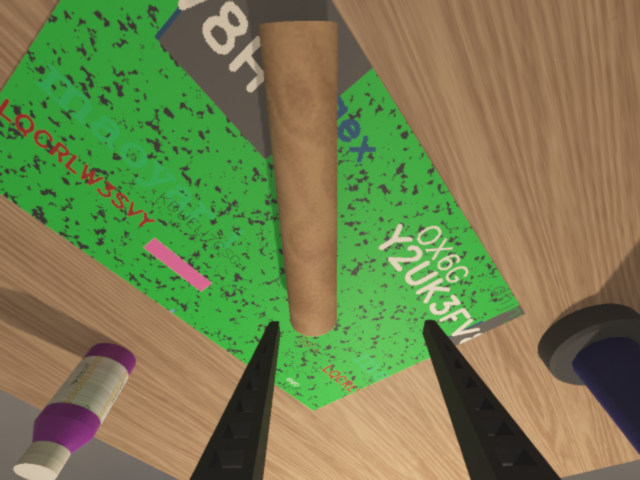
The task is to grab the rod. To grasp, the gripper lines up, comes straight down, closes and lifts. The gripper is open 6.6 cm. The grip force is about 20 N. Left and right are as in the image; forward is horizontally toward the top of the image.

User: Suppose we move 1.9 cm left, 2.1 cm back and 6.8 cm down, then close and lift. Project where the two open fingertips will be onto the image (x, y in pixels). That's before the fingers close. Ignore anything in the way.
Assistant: (264, 273) and (361, 272)

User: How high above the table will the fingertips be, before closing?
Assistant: 3.2 cm

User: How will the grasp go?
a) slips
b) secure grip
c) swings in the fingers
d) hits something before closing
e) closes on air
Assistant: a

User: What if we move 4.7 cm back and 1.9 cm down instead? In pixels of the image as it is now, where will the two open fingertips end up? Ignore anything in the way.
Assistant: (288, 359) and (400, 358)

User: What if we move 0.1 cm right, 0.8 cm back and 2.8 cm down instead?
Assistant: (287, 299) and (407, 298)

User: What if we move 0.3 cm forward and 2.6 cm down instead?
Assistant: (284, 285) and (410, 283)

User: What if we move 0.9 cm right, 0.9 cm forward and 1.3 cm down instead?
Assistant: (301, 294) and (438, 292)

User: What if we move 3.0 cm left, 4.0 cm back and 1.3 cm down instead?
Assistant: (233, 359) and (350, 358)

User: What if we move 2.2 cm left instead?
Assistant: (231, 327) and (374, 326)

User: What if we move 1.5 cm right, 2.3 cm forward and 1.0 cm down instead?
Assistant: (312, 273) and (459, 271)

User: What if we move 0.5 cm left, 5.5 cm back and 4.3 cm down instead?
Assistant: (285, 336) and (383, 336)
